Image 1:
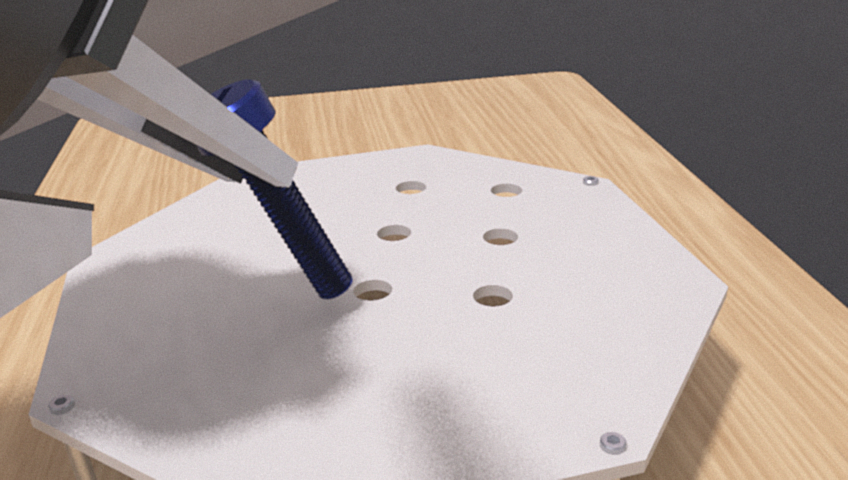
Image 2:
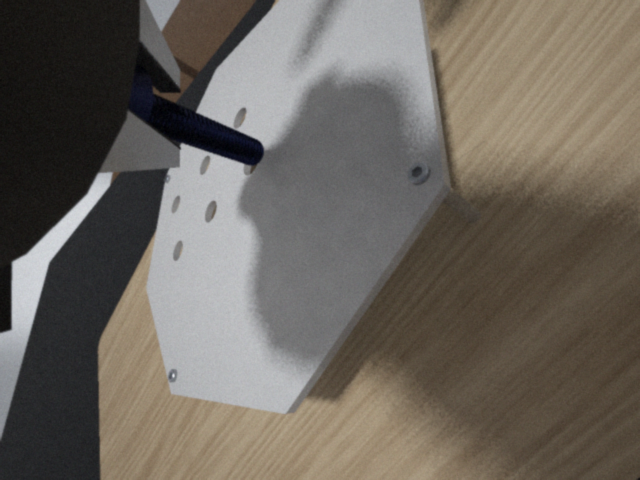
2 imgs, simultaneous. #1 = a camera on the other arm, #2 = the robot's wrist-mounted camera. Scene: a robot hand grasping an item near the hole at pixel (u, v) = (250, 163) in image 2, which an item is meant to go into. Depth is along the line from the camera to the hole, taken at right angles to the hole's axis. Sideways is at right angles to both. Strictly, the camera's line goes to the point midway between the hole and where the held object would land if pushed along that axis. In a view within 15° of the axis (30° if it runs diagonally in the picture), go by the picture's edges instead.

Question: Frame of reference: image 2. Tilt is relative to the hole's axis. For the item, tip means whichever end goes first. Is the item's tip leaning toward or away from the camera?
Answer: It's leaning away from the camera.
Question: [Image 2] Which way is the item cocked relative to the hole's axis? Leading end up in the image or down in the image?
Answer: up
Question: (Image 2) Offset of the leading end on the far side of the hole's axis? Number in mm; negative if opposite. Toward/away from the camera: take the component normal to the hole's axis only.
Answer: -13
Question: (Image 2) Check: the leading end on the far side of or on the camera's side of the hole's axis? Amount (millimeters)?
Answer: camera's side, 13 mm
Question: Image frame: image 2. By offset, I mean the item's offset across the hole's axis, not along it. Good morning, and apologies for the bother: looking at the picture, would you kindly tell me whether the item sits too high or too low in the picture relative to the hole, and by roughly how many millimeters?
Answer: Too high, by 5 mm
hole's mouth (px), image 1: [372, 290]
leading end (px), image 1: [336, 287]
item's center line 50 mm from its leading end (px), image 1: [251, 151]
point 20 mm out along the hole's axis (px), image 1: [368, 234]
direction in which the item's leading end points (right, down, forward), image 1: [0.40, 0.77, 0.50]
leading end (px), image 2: [253, 152]
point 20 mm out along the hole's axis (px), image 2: [213, 145]
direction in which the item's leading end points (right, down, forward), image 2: [0.46, 0.01, 0.89]
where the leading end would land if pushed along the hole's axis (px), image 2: [267, 159]
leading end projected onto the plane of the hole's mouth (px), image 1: [338, 307]
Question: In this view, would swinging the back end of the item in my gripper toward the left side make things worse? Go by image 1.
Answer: Yes
